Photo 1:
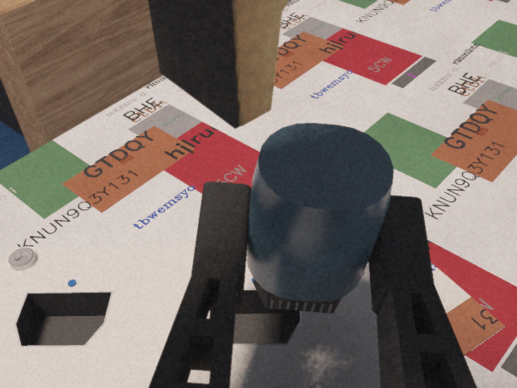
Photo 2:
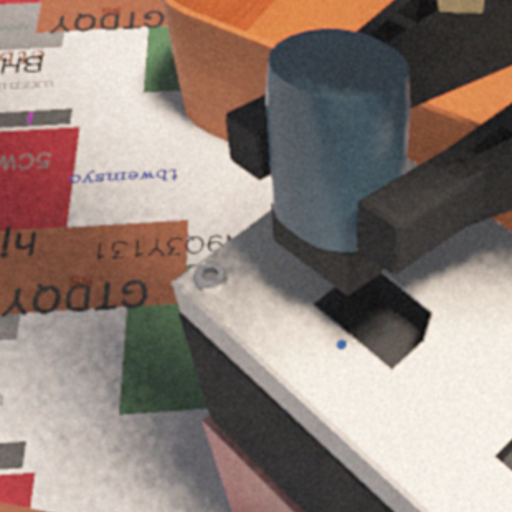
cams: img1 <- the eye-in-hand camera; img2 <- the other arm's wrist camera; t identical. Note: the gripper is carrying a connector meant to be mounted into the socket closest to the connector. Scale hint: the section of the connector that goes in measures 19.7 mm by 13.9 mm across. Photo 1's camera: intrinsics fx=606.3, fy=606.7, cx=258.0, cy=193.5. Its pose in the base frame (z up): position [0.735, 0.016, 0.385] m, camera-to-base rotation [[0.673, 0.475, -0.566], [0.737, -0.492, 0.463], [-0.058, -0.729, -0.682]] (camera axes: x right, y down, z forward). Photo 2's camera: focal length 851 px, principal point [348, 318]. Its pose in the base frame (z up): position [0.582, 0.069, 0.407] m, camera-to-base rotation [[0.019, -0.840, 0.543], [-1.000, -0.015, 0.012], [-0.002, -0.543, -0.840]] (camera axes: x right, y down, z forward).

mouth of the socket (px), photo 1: [254, 315]
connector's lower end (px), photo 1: [299, 282]
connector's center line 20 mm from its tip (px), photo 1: [311, 227]
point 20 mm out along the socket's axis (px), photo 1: [248, 257]
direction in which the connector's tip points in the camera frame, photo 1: [-0.06, 0.62, 0.78]
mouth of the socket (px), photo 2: [379, 313]
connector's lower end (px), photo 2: [337, 250]
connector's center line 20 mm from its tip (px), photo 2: [337, 160]
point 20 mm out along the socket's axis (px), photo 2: [382, 248]
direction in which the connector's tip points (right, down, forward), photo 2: [-0.01, 0.69, 0.72]
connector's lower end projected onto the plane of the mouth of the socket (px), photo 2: [338, 284]
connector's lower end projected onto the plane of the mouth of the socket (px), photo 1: [300, 312]
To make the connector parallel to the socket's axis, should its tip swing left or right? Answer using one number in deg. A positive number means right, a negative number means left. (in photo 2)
1
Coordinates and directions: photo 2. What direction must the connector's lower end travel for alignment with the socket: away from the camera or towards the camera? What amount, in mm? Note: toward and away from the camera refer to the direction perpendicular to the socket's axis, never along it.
6.6 mm towards
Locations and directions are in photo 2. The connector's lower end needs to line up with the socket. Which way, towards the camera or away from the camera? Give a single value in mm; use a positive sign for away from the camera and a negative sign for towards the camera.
-6.6
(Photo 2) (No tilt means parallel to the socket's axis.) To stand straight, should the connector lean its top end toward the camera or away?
toward
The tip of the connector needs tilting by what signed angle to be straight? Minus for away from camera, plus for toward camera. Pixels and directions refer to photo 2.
-11°
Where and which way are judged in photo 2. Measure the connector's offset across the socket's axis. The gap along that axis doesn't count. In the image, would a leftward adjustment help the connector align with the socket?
No
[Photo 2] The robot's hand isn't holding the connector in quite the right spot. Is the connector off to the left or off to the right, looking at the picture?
It's off to the left.
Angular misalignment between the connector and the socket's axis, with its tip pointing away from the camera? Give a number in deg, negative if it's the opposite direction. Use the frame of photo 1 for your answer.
9
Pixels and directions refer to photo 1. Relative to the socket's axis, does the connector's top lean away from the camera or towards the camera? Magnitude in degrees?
9° towards
